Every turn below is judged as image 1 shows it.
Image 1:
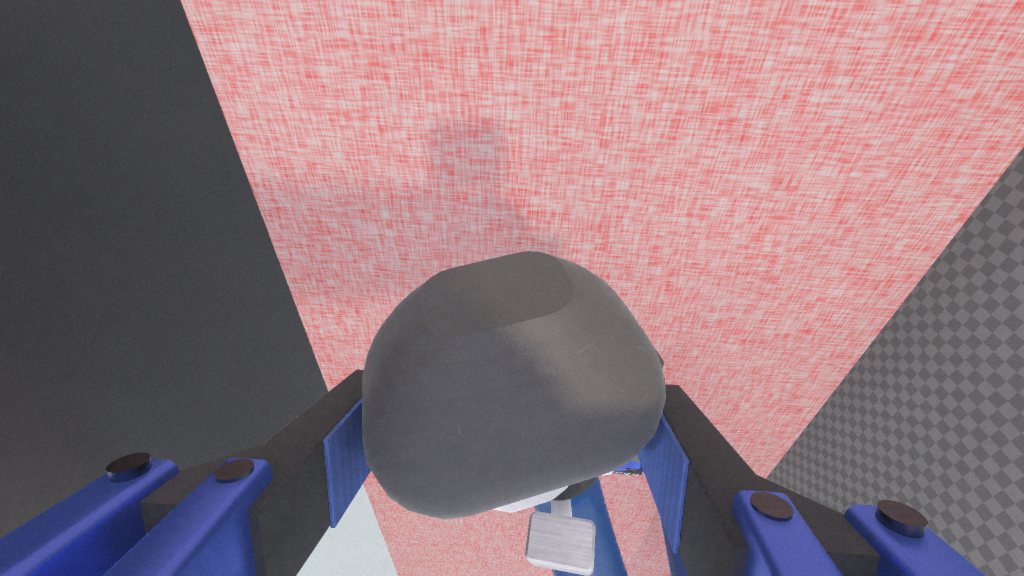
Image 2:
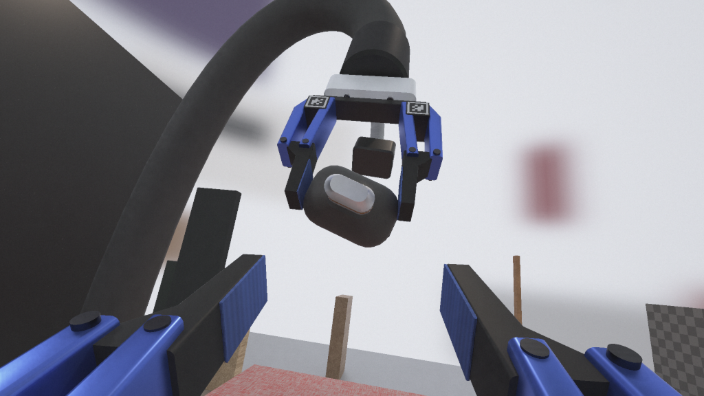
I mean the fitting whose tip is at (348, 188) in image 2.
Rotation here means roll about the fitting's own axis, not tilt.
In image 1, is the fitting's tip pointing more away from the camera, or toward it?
away

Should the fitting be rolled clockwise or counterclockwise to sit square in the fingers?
clockwise
